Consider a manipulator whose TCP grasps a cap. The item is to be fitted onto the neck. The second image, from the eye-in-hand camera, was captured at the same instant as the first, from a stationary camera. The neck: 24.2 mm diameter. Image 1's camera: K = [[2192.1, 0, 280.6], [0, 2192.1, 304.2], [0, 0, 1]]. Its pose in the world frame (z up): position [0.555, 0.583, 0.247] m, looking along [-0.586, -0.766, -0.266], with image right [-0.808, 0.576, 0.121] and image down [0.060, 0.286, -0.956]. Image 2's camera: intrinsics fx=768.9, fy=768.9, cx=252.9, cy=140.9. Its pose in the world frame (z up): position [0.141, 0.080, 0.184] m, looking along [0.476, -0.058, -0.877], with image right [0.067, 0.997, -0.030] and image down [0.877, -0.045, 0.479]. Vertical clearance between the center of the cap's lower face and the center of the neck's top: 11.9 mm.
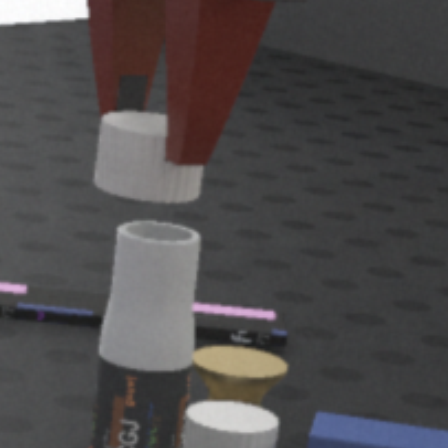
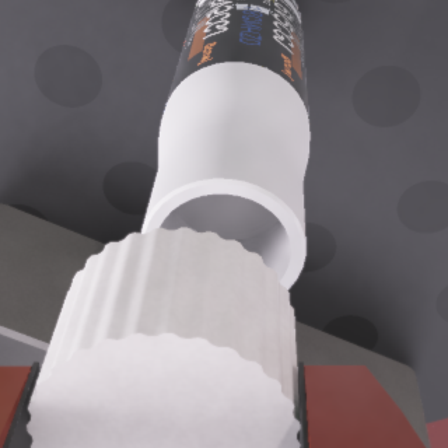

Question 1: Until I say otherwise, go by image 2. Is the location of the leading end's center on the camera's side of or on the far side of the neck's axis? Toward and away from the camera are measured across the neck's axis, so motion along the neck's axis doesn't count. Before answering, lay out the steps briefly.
Image 2: leading end at (180, 322), neck at (222, 251)
Image 1: leading end at (146, 188), neck at (159, 232)
Let g be the gap along the axis, d the offset away from image 2's camera, and s the offset to the right in image 2
s ≈ -4.6 mm
In image 2 it looks 9.9 mm out along the axis: 0.6 g + 0.8 d + 0.03 s = 9.9
In image 1 it looks 12.2 mm out along the axis: 0.97 g - 0.09 d - 0.22 s = 12.2
Solving: g = 11.9 mm, d = 3.6 mm
Answer: Far side
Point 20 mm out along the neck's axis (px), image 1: (166, 165)
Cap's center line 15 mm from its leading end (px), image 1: (153, 138)
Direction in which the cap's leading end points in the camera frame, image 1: [-0.14, 0.95, 0.28]
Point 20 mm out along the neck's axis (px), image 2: (212, 349)
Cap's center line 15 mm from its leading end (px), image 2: (168, 408)
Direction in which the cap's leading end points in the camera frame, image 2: [0.01, -0.47, 0.88]
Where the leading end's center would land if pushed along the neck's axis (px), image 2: (189, 267)
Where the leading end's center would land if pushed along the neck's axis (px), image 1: (142, 227)
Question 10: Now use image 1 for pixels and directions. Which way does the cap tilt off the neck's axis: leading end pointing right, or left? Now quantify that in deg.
Left, 1°
